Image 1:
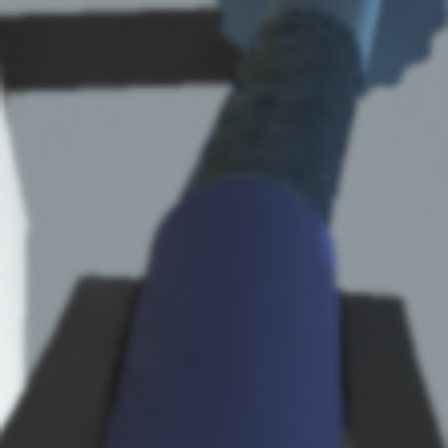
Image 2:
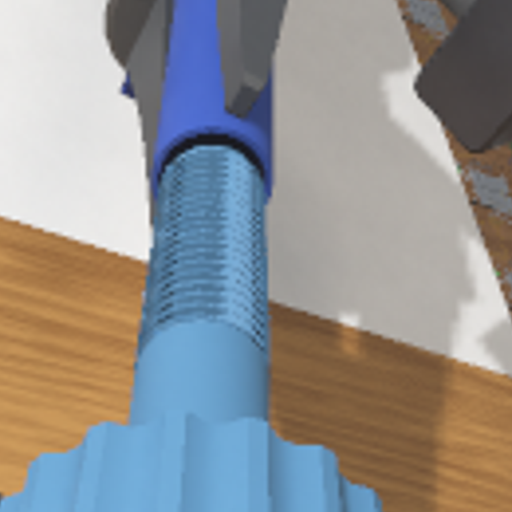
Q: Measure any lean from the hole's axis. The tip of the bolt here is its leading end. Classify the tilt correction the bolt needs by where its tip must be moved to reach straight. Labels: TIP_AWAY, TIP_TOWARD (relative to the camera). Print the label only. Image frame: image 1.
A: TIP_AWAY
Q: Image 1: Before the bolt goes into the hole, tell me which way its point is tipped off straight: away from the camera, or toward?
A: Toward
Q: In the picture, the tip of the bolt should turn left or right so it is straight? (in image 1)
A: right
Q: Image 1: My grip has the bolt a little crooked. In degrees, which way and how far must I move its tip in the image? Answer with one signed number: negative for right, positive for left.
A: -7°
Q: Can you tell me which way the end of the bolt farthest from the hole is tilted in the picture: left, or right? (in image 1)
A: Right
